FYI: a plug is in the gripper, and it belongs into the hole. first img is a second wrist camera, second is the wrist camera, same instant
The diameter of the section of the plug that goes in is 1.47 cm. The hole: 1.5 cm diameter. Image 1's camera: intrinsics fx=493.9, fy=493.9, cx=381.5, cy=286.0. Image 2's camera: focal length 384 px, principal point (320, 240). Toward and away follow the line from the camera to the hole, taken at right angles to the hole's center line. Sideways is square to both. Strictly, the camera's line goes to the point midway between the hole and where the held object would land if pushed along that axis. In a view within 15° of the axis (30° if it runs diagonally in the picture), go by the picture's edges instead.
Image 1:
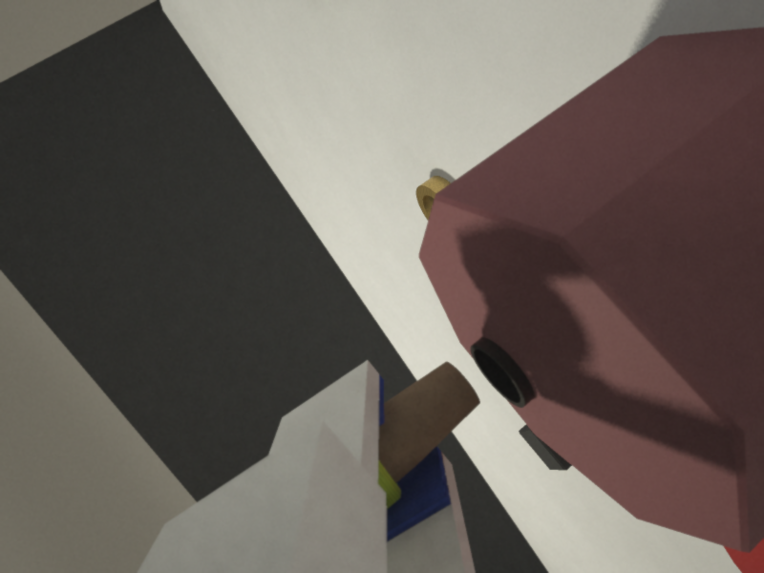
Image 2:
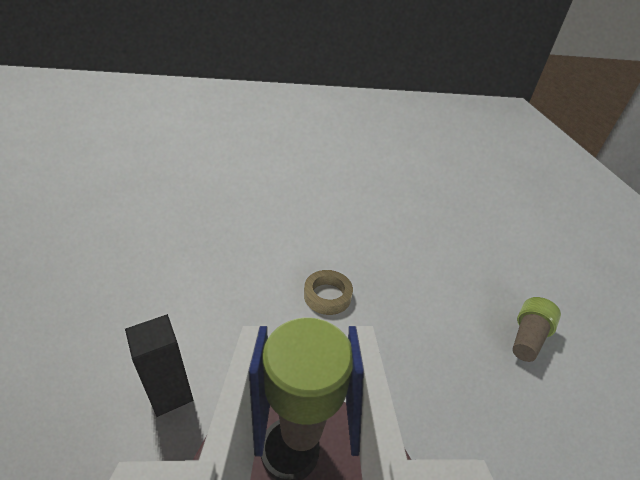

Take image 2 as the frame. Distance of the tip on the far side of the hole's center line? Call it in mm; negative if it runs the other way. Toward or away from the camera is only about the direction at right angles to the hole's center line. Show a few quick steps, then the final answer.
Image 2: tip at (301, 429), hole at (290, 446)
Image 1: tip at (462, 382), hole at (496, 376)
Let g be the gap along the axis, d the offset away from image 2's camera, and s the offset to the right in image 2
s ≈ 2.9 mm
In image 2 it looks 4.5 mm out along the axis: 0.37 g + 0.93 d - 0.03 s = 4.5
In image 1 it looks 6.8 mm out along the axis: 0.96 g + 0.22 d - 0.14 s = 6.8
Solving: g = 7.0 mm, d = 2.1 mm
=> 2.1
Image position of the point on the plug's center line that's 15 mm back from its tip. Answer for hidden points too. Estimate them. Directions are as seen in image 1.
(410, 424)
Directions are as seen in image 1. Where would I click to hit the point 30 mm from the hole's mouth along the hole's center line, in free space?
(392, 461)
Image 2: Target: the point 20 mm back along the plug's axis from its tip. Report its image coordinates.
(304, 394)
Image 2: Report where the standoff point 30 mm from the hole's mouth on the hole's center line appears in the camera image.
(293, 395)
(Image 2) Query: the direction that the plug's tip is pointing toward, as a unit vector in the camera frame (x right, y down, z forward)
[-0.07, 0.76, 0.64]
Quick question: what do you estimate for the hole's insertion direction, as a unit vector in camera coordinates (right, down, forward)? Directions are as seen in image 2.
[-0.07, 0.76, 0.64]
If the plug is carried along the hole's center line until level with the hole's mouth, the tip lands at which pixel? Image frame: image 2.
(300, 439)
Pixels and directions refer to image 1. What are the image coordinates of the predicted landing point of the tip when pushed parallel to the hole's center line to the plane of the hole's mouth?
(485, 363)
